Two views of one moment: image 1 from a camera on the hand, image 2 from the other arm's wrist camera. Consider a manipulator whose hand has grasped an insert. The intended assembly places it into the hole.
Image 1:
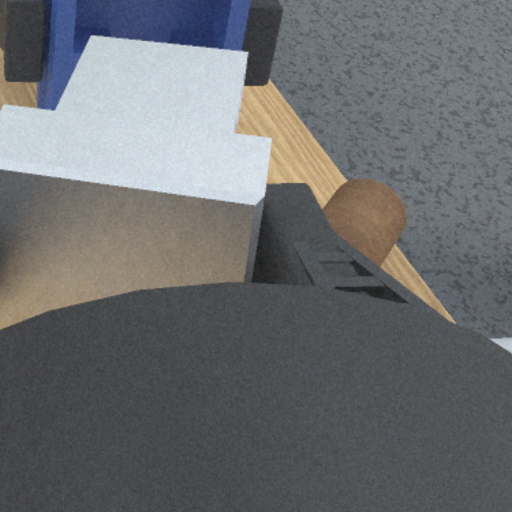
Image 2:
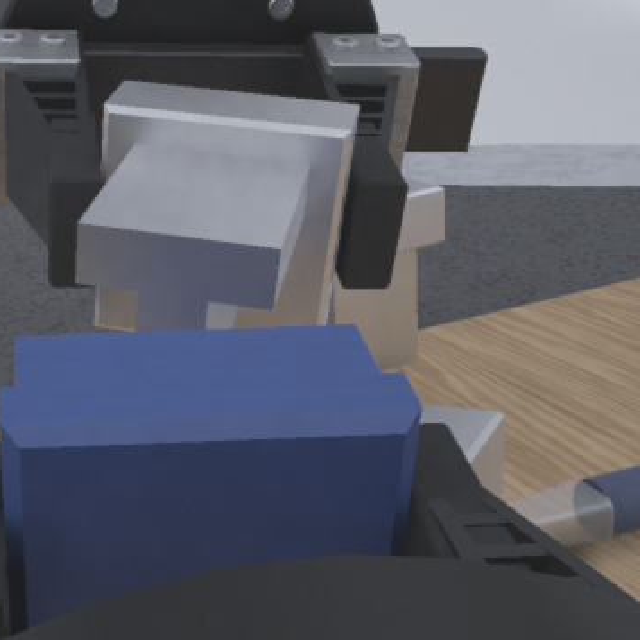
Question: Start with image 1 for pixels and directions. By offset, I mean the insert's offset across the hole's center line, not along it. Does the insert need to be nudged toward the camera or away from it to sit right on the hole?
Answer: Away from it
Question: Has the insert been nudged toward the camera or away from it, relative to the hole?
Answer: Toward it
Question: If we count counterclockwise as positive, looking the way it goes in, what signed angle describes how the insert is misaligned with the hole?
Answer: 3°
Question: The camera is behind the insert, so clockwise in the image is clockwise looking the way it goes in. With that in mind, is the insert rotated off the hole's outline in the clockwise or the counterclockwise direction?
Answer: It's rotated off in the counterclockwise direction.
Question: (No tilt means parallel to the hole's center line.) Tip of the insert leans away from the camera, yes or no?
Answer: Yes
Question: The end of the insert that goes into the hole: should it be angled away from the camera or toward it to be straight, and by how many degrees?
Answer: Toward the camera, 6°
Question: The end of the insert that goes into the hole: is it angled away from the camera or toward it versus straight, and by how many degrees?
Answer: Away from the camera, 6°
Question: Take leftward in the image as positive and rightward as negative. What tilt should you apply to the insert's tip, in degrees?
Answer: 16°
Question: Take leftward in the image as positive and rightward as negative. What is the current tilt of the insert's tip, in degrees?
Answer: -16°
